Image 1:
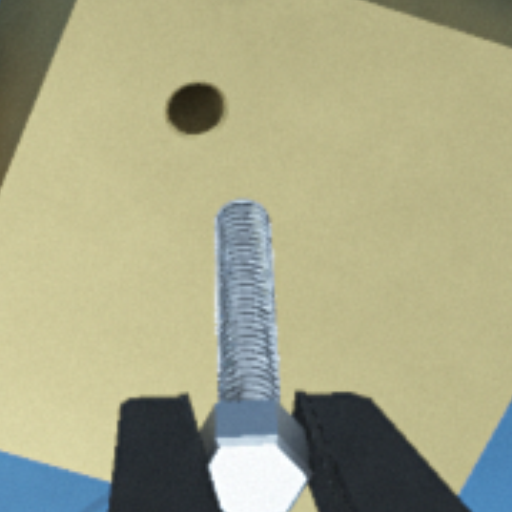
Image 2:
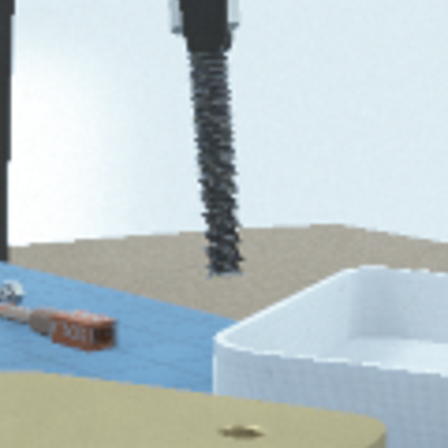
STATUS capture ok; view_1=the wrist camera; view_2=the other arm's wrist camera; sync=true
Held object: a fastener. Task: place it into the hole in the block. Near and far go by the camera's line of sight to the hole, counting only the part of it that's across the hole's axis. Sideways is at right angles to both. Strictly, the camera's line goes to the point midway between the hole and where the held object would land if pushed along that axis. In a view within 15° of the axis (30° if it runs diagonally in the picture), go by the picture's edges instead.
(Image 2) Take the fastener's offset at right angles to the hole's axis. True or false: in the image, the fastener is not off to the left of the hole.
False
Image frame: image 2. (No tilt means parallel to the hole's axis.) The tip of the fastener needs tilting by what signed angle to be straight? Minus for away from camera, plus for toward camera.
-9°
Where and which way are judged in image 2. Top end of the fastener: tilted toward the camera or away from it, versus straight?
Away
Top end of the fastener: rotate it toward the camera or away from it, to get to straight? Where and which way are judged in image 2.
Toward
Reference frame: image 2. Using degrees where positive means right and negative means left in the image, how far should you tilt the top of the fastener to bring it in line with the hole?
7°
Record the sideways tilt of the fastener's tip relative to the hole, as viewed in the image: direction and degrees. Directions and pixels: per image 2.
Right, 7°
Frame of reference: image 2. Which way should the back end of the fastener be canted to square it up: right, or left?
It should be canted right.
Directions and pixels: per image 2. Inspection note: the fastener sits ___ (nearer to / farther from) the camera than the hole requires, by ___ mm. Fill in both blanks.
Nearer to, 1.3 mm
